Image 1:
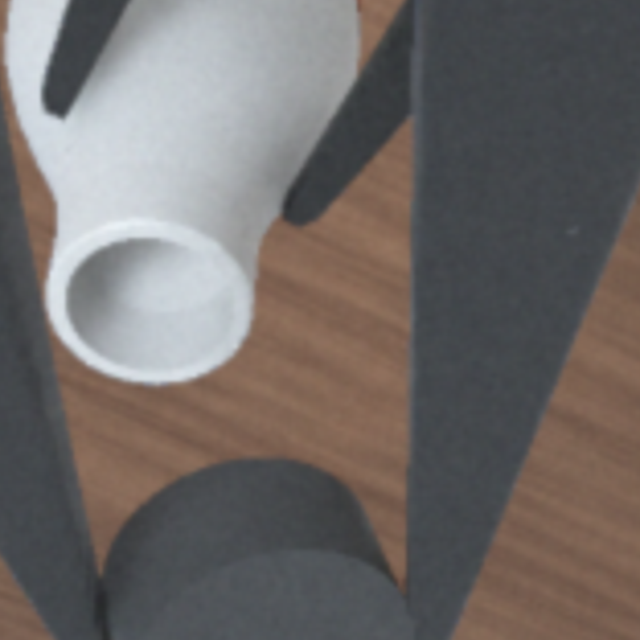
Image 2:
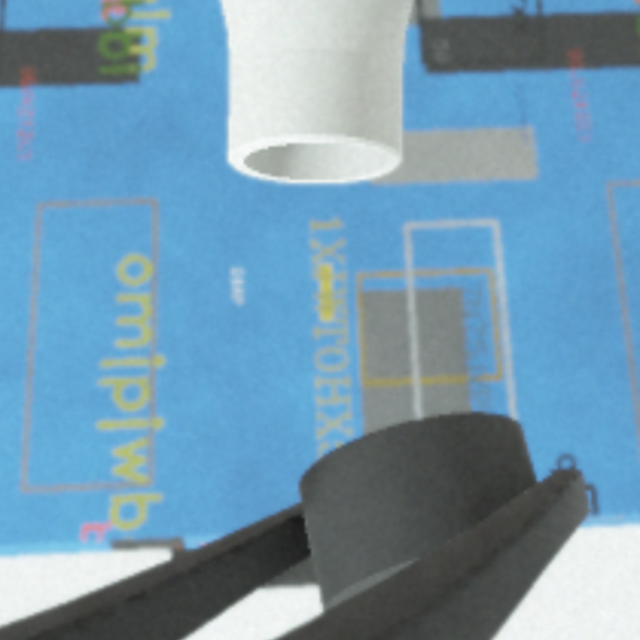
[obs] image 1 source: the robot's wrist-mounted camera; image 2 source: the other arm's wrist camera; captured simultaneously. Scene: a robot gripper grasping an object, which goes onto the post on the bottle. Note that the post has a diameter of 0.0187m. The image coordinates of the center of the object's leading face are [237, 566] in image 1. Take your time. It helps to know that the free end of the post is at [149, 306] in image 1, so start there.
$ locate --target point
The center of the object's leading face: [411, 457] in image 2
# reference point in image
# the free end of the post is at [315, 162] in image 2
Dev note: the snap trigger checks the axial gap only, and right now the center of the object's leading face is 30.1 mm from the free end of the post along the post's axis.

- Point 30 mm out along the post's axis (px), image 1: [119, 532]
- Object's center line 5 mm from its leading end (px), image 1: [252, 605]
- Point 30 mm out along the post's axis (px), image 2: [310, 458]
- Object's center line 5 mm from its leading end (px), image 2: [423, 508]
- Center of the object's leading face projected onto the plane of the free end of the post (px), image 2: [408, 158]
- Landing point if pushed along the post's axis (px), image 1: [255, 338]
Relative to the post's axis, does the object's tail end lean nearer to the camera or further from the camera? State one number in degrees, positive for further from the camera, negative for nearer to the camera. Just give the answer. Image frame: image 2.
-11
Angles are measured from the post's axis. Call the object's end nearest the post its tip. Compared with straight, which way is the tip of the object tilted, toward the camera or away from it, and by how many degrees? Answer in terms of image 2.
Away from the camera, 11°
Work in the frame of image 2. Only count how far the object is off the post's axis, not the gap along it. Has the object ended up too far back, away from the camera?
No
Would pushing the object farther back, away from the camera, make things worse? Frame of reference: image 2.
No
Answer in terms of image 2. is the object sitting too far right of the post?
yes
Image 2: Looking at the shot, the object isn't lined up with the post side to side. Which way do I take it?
Left
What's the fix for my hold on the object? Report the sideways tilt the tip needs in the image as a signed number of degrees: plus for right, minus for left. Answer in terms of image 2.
13°
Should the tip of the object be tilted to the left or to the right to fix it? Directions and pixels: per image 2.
The tip should be tilted to the right.
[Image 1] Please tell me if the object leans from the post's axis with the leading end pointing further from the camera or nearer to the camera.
Further
